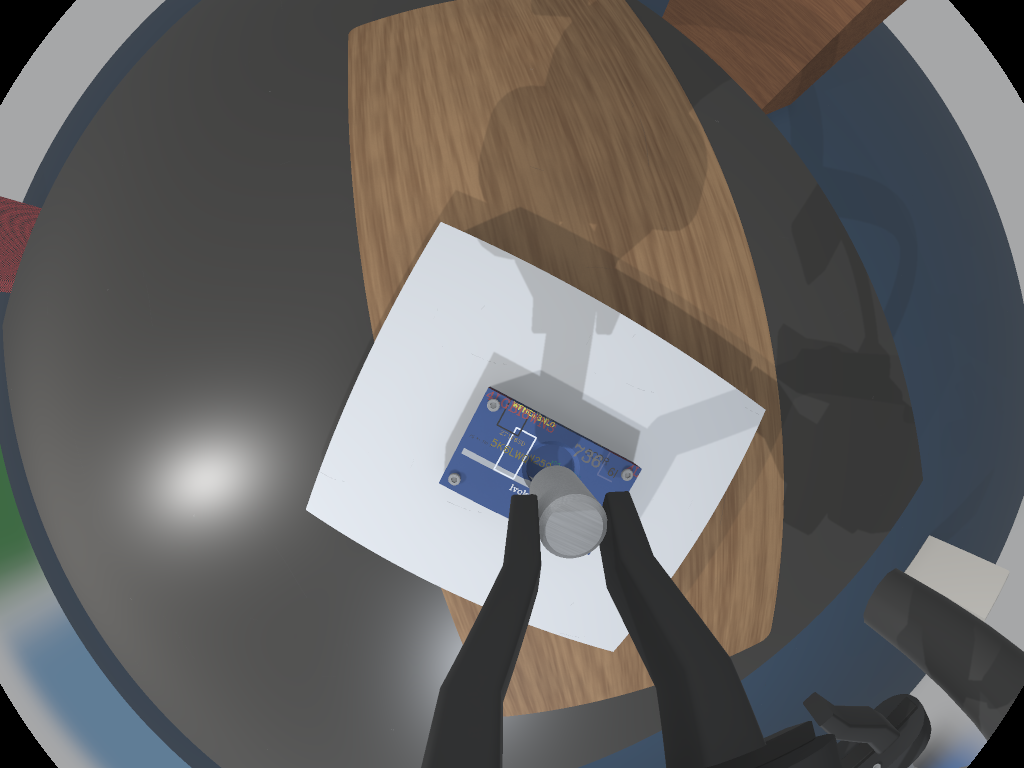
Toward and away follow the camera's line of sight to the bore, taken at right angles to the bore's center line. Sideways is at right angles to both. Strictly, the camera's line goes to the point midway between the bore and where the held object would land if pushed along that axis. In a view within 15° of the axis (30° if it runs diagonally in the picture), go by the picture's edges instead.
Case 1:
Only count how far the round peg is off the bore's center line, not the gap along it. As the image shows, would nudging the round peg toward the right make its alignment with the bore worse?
No
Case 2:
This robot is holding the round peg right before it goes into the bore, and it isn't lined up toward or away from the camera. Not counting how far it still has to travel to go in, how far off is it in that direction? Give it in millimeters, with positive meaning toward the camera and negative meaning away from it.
-3.8 mm
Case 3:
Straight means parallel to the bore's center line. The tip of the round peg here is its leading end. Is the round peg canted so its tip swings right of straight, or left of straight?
Left
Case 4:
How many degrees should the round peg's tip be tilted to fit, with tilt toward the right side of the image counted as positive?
2°
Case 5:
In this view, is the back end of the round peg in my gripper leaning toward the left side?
No
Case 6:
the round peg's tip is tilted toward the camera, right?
no
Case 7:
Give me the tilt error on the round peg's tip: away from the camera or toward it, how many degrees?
Away from the camera, 2°
